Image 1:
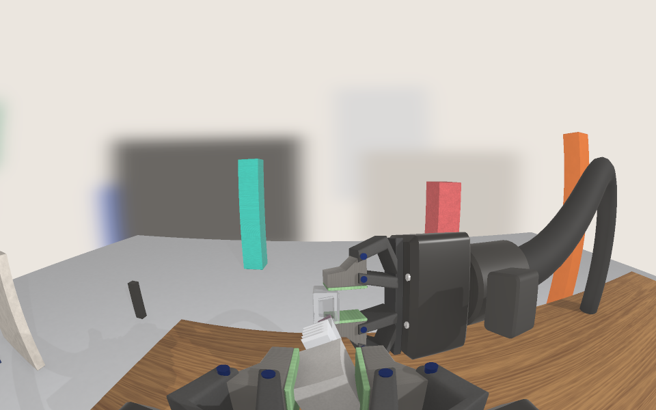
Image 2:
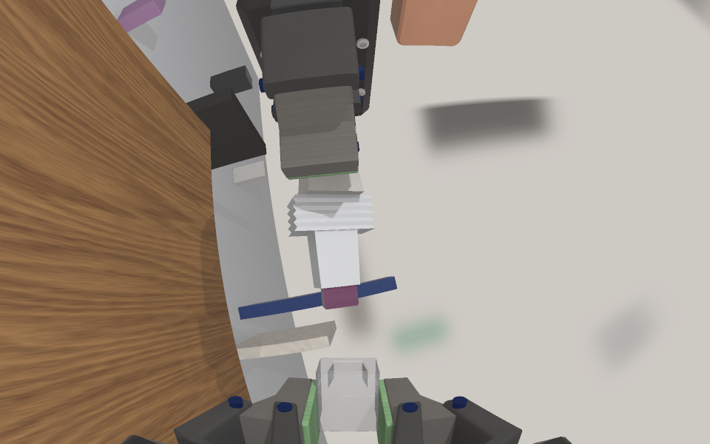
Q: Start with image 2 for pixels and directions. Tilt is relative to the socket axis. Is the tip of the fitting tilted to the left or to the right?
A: The tip is tilted to the right.

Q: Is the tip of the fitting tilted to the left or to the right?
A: The tip is tilted to the right.

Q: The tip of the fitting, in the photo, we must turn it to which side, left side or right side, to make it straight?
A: left

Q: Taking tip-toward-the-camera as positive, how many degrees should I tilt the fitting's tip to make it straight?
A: -2 degrees

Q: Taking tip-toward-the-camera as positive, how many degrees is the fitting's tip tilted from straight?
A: 2 degrees

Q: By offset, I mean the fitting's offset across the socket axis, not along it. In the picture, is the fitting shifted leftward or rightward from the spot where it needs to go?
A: It's shifted leftward.
